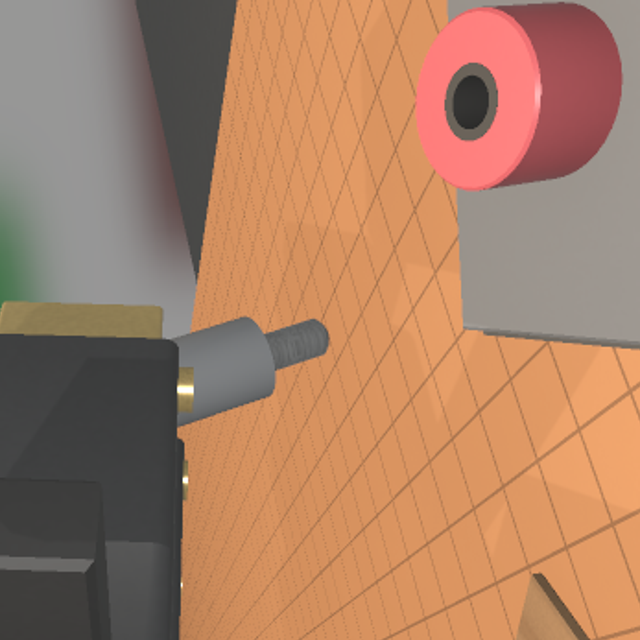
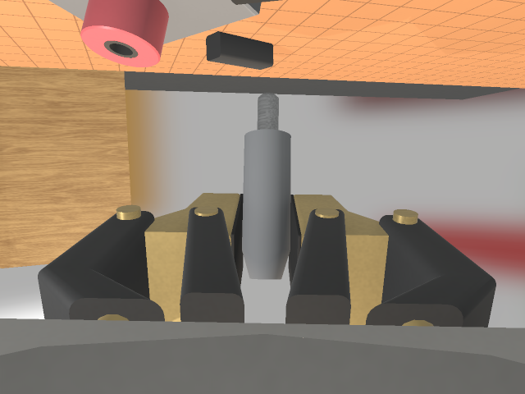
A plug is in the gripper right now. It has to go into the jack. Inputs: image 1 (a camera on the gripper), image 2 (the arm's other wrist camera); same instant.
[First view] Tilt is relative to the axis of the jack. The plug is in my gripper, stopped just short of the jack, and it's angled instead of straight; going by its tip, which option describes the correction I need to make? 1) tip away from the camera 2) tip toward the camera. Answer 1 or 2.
1

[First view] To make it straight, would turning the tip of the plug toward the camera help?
No

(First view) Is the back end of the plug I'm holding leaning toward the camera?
No.

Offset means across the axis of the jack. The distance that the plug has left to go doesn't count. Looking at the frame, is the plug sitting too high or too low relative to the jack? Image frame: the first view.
Too low

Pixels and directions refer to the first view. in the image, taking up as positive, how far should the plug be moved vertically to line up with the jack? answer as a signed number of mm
+25.5 mm

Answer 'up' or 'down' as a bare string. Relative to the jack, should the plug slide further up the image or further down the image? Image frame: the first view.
up

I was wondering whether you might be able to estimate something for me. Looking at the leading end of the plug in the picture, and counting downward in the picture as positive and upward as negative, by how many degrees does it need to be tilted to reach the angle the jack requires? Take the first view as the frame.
+6°

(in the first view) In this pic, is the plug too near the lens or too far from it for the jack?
Too far

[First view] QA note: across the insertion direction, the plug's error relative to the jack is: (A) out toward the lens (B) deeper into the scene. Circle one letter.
B

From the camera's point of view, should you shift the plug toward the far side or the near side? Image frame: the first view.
The near side
